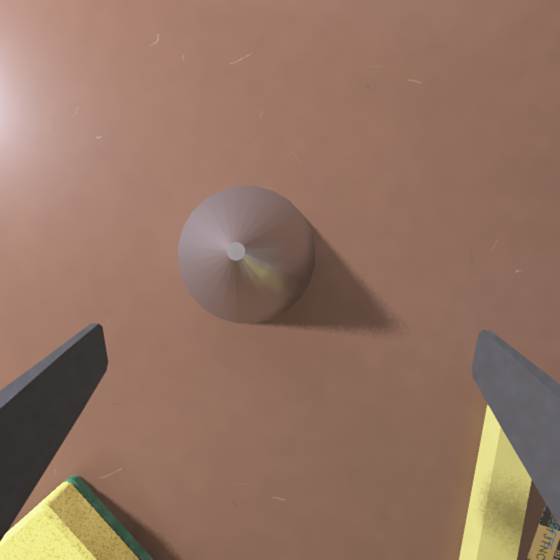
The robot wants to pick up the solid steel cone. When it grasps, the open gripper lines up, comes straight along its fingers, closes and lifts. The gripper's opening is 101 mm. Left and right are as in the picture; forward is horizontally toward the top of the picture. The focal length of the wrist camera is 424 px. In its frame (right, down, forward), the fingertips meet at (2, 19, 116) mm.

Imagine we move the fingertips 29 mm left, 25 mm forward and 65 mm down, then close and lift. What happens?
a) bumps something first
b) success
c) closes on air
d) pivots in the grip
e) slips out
e

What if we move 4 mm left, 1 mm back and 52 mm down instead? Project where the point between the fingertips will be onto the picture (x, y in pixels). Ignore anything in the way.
(278, 326)

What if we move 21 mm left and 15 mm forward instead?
(211, 294)

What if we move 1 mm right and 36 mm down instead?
(290, 329)
